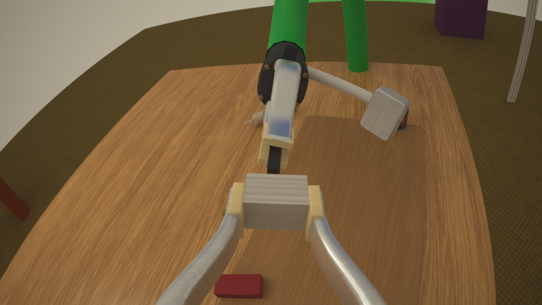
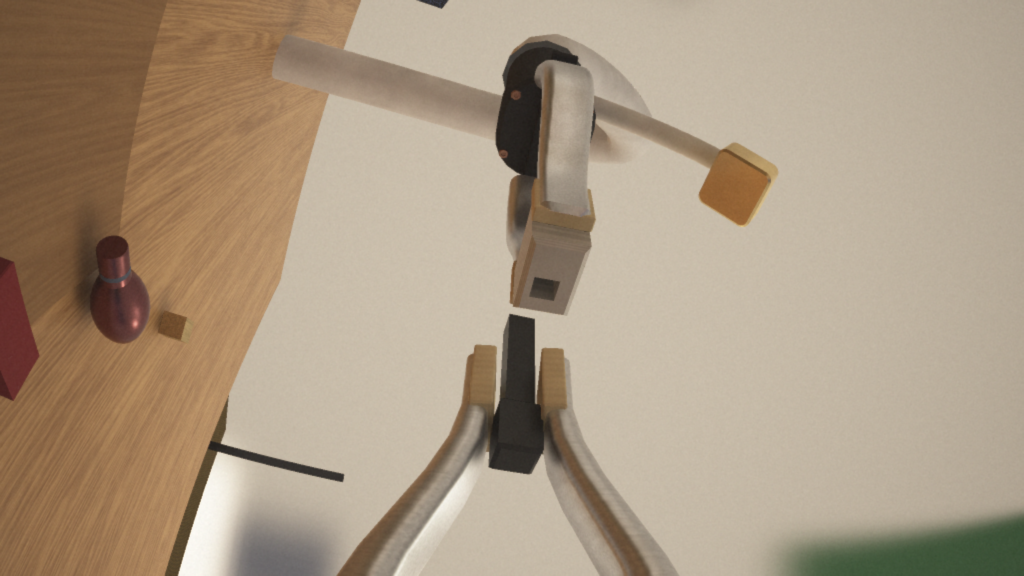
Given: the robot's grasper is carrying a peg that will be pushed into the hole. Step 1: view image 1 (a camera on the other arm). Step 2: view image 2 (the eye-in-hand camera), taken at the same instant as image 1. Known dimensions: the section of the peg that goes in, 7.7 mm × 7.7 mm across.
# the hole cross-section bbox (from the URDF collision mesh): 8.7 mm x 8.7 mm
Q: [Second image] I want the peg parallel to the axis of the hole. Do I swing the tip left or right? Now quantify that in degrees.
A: right, 1°
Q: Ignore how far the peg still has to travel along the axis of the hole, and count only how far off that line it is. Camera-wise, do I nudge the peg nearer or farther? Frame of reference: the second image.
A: farther
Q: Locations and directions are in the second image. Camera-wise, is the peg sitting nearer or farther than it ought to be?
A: nearer
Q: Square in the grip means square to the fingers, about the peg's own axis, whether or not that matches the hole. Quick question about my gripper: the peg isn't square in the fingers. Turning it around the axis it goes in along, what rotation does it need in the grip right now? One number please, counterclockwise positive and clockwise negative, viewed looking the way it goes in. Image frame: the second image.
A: 12°
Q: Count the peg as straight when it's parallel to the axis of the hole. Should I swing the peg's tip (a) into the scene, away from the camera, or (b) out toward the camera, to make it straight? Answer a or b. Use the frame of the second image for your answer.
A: b
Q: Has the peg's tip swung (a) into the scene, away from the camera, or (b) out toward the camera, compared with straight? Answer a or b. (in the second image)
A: a
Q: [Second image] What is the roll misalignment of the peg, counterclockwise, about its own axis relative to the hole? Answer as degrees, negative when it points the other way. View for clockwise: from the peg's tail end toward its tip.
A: -3
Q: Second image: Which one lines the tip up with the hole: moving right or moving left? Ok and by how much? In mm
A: right, 7.9 mm
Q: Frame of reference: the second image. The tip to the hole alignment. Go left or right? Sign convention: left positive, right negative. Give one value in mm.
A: -7.9
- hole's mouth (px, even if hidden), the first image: (269, 187)
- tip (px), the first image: (273, 173)
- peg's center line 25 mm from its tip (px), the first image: (275, 149)
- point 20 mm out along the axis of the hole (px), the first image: (270, 163)
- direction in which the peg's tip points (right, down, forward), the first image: [-0.07, 0.60, -0.80]
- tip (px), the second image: (518, 324)
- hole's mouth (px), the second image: (544, 289)
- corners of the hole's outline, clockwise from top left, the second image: (534, 276), (560, 281), (553, 301), (528, 296)
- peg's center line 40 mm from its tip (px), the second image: (516, 431)
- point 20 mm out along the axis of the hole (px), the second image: (545, 331)
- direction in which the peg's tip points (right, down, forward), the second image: [0.02, -0.60, 0.80]
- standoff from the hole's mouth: 21.3 mm
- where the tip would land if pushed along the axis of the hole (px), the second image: (520, 280)
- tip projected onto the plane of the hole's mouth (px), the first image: (272, 198)
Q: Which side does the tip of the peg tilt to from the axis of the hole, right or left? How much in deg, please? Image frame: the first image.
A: left, 3°
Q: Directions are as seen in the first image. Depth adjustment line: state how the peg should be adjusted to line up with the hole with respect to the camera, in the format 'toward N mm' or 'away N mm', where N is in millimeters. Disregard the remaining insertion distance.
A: toward 8.6 mm
